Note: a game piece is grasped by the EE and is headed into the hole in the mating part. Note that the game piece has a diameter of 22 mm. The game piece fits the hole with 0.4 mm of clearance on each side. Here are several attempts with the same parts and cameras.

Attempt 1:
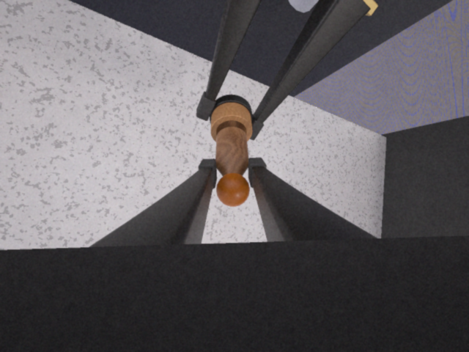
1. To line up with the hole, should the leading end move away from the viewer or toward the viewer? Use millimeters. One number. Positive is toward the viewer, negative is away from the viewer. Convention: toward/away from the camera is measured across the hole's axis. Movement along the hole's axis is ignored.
0

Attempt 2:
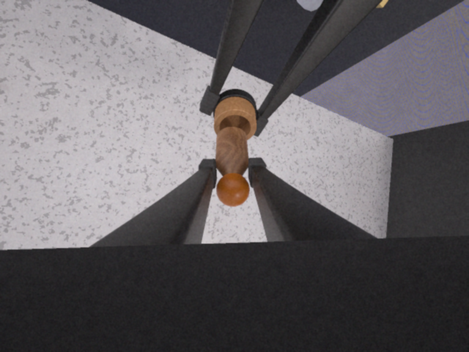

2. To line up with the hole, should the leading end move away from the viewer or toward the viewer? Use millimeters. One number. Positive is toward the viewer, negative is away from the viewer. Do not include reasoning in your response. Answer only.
4

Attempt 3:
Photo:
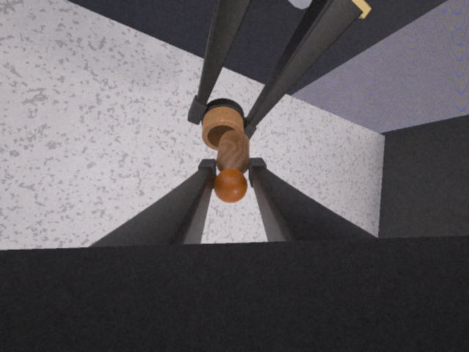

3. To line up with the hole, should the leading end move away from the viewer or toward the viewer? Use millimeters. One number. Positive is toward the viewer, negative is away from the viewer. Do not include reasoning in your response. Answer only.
3

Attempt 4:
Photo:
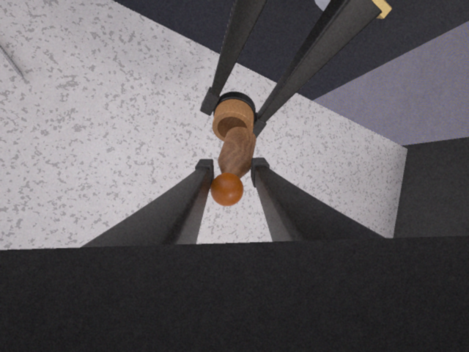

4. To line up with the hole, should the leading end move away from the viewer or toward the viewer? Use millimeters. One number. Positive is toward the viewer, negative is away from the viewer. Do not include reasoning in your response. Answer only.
-1

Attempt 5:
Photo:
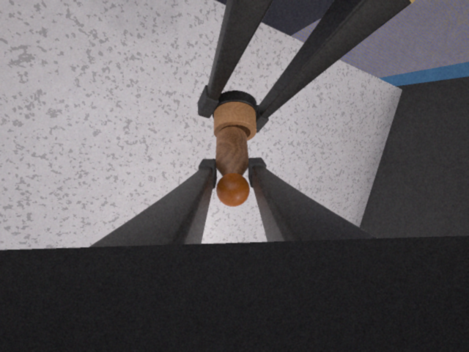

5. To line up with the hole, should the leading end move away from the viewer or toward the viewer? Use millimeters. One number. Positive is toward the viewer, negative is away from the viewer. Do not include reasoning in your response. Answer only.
1

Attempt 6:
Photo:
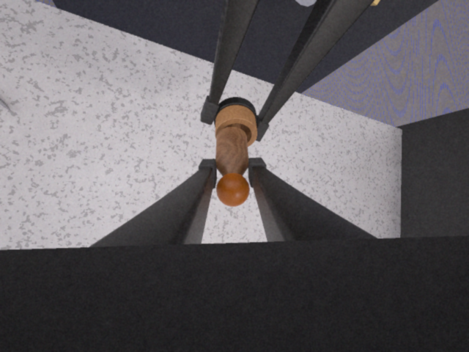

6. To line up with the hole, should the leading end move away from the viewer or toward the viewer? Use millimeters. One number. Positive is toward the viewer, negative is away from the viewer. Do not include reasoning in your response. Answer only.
0

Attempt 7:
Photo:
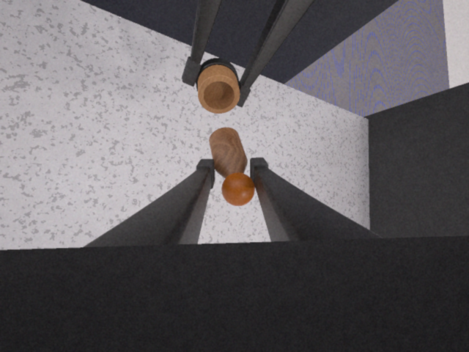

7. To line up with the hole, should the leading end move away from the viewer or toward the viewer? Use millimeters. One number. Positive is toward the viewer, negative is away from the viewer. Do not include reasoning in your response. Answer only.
17

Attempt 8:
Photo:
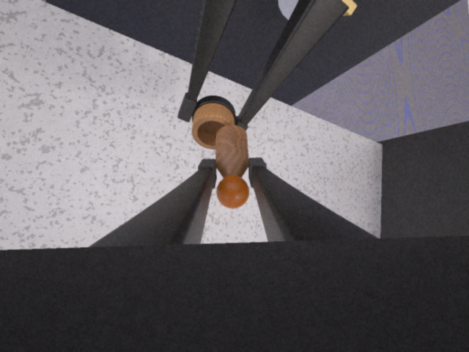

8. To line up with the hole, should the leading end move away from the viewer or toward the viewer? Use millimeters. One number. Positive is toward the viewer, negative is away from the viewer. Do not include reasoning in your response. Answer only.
-2
